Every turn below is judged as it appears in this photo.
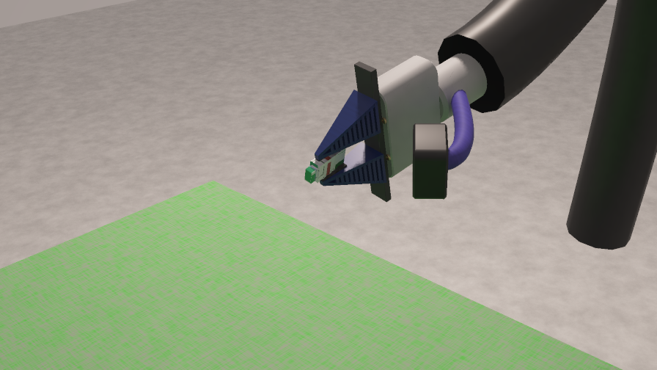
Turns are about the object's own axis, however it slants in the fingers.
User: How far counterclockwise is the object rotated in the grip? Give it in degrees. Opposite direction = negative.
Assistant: -13.5

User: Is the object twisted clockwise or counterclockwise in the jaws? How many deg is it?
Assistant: 13.5 degrees clockwise
